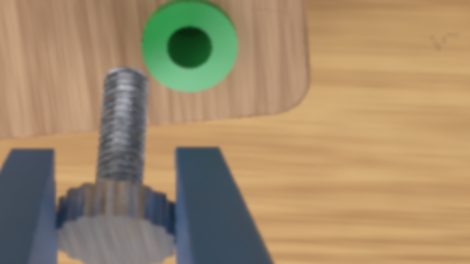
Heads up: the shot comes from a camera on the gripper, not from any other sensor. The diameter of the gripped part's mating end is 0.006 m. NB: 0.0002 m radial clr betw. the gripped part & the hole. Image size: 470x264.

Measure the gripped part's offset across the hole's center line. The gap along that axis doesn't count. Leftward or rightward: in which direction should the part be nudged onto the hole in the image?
Rightward

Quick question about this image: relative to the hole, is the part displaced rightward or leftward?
It's displaced leftward.

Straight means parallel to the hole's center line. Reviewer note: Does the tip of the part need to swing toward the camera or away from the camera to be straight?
The tip needs to swing 34° away from the camera.

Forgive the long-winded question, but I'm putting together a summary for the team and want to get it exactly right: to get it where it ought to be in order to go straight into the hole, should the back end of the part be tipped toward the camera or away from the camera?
Toward
